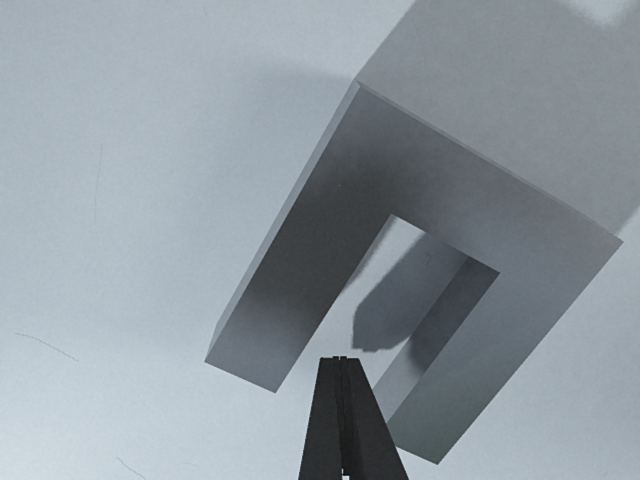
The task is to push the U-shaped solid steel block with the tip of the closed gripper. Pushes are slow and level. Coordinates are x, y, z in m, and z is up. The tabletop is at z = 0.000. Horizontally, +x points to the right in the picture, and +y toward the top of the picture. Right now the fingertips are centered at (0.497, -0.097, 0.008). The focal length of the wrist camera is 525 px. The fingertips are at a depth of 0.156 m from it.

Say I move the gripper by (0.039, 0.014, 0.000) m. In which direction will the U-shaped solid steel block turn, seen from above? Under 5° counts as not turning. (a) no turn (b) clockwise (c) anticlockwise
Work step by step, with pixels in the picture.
The push goes from (338, 375) to (473, 334).
In the picture, it goes mostly right.
The center of mass is at (408, 272).
The push's line passes below the center of mass.
Pushing right, below the center of mass, turns it counterclockwise.
Answer: c
